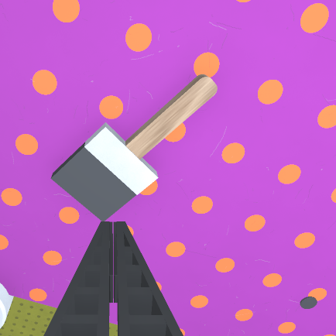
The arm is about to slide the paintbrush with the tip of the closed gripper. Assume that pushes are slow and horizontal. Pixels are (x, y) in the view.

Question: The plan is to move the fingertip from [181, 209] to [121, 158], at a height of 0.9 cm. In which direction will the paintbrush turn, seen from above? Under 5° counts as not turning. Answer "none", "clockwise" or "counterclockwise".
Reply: none
